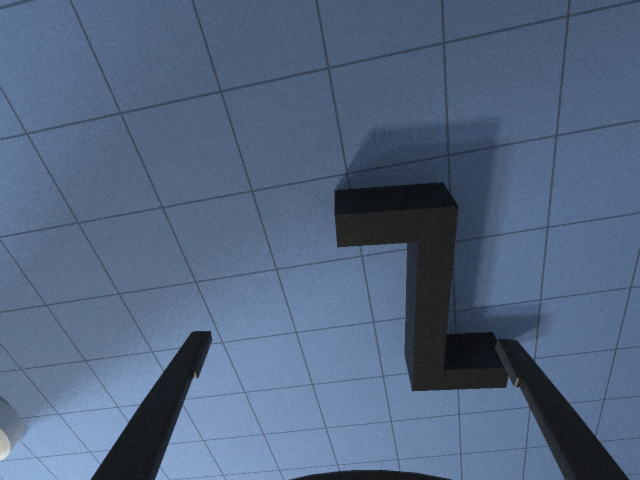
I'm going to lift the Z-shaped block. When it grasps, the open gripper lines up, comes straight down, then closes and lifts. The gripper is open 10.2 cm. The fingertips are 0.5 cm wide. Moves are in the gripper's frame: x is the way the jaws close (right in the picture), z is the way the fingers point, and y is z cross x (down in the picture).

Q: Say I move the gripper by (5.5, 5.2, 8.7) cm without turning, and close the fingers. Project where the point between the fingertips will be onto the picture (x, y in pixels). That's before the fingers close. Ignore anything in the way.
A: (431, 301)

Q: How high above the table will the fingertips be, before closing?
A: 2.4 cm

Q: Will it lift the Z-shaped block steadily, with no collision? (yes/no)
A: yes
